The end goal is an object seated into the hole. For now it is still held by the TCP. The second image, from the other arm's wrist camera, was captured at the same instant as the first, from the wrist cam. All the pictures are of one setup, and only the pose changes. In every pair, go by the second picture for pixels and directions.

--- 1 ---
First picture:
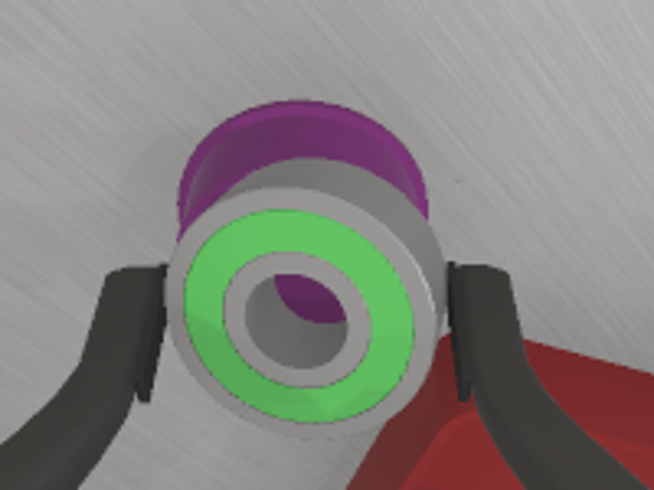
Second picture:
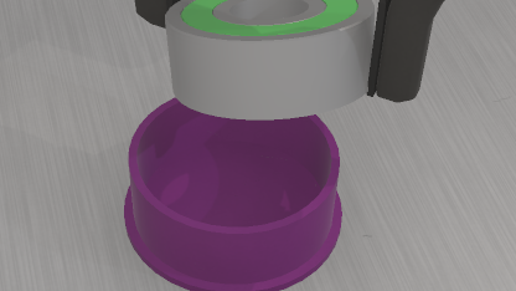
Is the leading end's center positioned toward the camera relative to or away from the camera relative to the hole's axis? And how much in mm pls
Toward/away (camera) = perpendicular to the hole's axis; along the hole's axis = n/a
6 mm away
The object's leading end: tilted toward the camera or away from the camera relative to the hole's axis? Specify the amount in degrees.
19° toward
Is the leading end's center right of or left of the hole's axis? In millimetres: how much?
7 mm right
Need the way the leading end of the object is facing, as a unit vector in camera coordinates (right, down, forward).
[0.05, 0.81, 0.58]
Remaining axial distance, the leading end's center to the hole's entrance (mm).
13 mm

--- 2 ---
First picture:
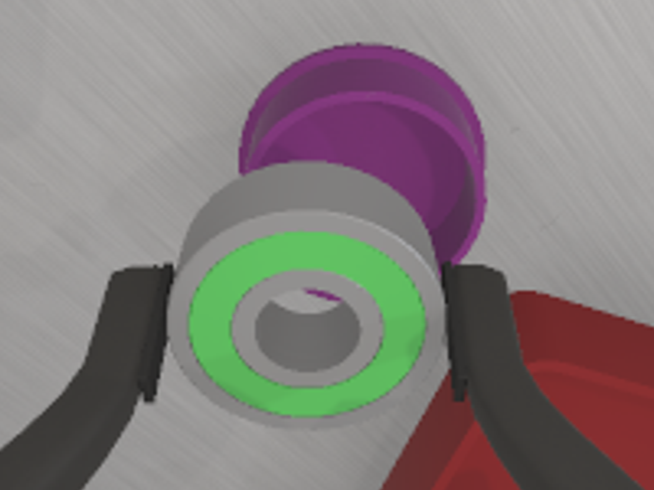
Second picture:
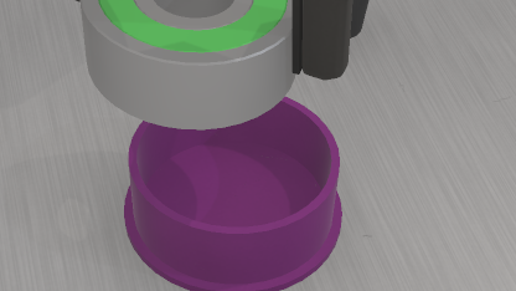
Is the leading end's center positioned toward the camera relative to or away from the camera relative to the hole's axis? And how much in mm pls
4 mm away
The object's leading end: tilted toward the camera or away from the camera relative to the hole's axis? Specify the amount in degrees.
0°
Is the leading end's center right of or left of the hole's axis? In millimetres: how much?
8 mm left
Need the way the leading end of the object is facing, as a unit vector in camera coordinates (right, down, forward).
[-0.08, 0.57, 0.82]
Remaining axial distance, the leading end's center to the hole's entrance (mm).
20 mm
